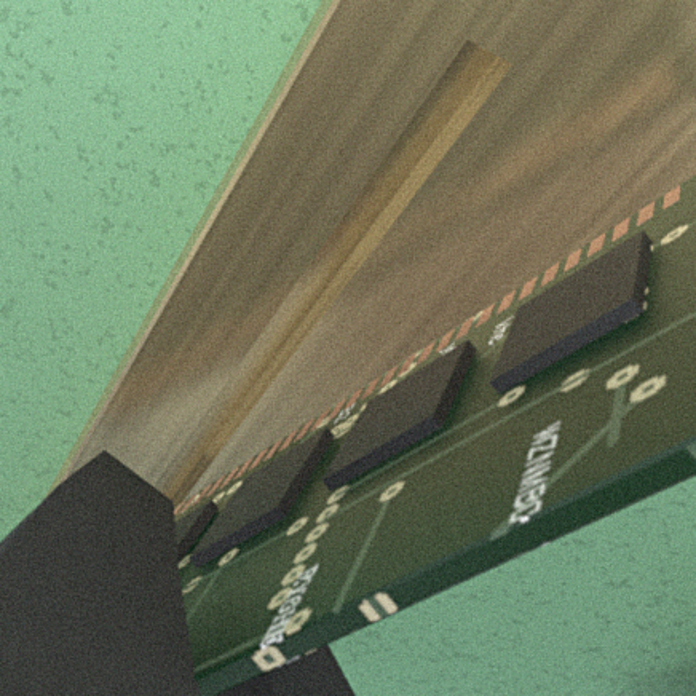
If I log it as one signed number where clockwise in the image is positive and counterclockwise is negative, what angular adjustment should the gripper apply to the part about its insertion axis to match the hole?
-17°
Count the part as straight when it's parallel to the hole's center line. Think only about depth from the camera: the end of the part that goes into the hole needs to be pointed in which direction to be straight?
Toward the camera
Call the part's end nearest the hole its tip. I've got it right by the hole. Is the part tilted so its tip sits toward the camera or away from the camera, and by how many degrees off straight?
Tip away from the camera, 14°
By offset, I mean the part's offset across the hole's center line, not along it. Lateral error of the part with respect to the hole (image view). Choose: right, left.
Right
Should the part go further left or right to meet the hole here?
left
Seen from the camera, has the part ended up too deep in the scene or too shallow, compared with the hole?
Too shallow
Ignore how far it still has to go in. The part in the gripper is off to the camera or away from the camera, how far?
To the camera, 5 mm.
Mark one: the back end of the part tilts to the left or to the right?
left
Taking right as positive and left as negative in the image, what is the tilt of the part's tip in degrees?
11°
